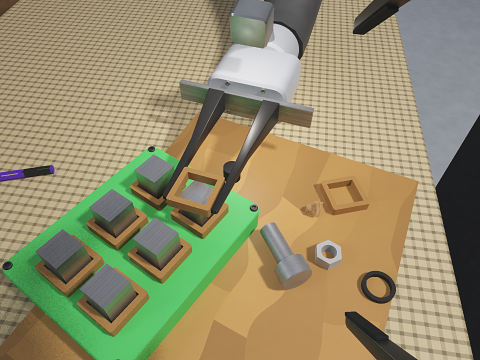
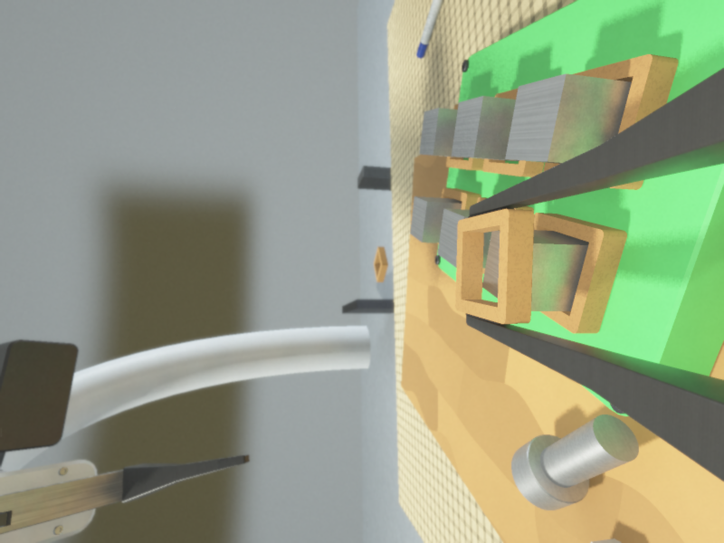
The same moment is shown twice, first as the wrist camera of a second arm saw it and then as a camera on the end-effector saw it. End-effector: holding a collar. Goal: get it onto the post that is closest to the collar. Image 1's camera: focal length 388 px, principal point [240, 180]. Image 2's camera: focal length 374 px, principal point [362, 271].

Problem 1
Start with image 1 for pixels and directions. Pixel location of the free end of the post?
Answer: [197, 194]

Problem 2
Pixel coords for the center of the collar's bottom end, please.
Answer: [196, 194]

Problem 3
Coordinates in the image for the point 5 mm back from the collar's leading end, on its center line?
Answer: [196, 190]

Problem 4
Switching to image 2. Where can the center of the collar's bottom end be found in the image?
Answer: [501, 266]

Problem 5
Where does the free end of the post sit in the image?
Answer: [503, 267]

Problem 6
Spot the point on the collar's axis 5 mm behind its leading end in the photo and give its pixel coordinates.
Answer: [487, 266]

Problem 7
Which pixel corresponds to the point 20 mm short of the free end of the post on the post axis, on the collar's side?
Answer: [447, 266]

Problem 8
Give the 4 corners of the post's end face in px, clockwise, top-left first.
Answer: [492, 228], [529, 243], [514, 311], [481, 286]

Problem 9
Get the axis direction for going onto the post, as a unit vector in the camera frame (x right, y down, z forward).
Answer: [0.98, 0.02, 0.19]

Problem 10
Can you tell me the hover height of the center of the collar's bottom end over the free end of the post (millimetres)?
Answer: 0.1

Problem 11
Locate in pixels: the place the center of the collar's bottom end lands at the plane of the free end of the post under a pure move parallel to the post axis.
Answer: [501, 266]

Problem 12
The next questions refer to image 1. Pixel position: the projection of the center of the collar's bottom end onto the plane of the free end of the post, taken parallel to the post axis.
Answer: [196, 194]

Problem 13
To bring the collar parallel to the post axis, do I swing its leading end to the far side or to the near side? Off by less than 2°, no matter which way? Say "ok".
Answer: ok

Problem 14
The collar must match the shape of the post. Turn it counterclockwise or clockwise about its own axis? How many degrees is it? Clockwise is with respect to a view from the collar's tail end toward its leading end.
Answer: 17° clockwise

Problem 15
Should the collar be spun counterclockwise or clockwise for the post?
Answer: Clockwise

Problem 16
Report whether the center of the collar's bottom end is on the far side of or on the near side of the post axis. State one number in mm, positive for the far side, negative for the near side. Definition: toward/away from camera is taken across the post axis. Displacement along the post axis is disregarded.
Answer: -0.5

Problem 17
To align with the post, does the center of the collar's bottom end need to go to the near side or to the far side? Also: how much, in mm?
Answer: 0.5 mm to the far side

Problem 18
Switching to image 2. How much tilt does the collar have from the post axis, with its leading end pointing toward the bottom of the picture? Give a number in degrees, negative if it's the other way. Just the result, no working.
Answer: 0
